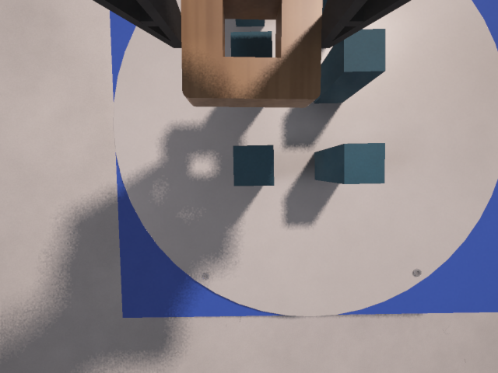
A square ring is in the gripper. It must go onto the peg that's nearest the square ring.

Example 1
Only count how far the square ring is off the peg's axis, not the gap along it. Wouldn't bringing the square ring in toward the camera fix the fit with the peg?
No

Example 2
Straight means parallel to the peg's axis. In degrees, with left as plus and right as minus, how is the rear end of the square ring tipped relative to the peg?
-3°

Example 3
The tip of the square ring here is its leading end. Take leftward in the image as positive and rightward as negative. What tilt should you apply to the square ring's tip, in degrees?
-3°
